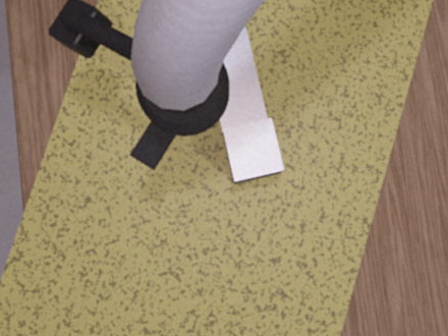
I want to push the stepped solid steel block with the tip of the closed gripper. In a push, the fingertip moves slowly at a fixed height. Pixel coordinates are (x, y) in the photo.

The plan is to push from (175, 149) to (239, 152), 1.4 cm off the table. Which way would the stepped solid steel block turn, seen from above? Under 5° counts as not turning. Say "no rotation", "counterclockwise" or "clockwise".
counterclockwise
